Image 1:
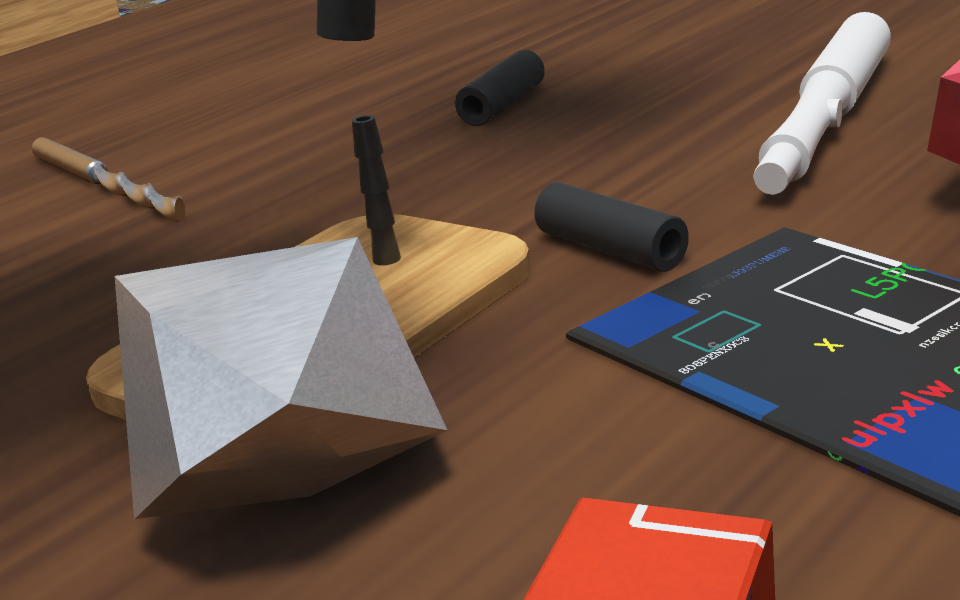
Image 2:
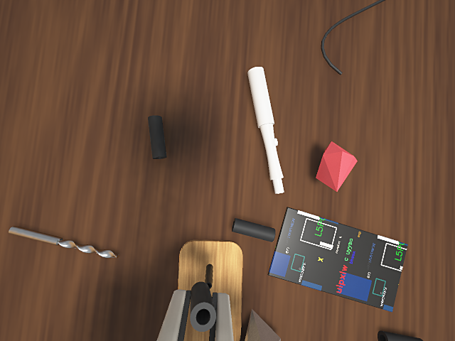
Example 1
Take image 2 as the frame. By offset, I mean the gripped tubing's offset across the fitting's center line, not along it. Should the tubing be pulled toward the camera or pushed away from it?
pushed
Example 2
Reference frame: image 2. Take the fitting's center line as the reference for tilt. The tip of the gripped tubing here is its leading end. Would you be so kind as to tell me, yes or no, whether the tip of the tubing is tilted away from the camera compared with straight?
Yes
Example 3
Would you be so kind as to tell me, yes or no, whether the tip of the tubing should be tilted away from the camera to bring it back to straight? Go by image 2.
No
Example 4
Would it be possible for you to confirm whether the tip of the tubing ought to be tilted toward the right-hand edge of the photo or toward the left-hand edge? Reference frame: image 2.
It ought to be tilted toward the right-hand edge.
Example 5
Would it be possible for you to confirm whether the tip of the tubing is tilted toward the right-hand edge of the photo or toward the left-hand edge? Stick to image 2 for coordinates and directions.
It is tilted toward the left-hand edge.
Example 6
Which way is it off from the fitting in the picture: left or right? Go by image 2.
Left
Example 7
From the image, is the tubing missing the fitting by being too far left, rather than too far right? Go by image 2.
Yes
